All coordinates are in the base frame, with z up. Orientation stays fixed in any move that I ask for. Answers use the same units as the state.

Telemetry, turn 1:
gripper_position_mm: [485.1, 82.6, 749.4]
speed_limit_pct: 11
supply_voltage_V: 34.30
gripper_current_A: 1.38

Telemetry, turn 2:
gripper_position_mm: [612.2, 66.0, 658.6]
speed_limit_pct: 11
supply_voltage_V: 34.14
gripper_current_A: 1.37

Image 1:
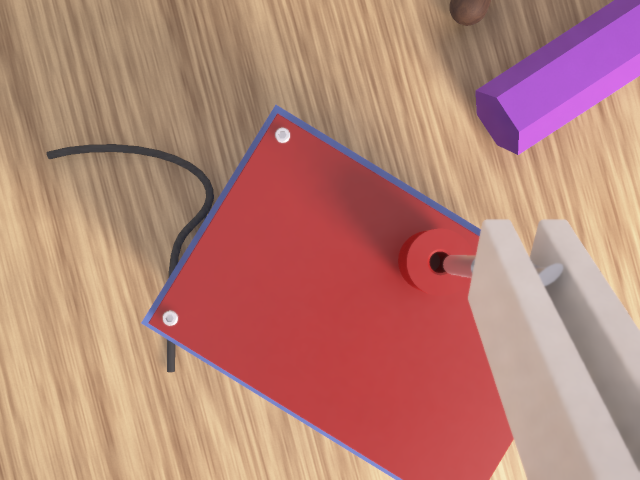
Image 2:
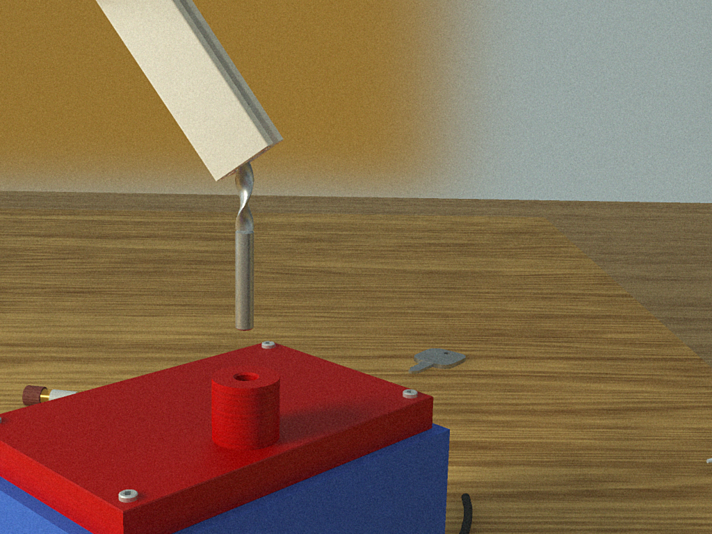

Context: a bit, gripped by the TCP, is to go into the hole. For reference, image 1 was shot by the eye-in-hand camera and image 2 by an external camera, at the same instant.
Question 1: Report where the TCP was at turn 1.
[485.1, 82.6, 749.4]
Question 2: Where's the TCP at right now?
[612.2, 66.0, 658.6]
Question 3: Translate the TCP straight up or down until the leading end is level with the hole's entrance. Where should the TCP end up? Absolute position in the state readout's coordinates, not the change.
[612.2, 66.0, 643.9]
